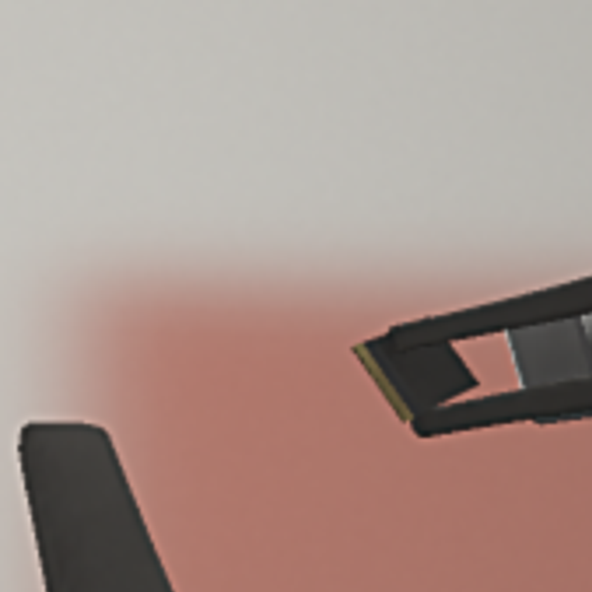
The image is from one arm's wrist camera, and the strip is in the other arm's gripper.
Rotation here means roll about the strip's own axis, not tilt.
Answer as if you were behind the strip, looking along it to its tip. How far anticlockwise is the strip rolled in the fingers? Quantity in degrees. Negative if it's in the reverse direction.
-19
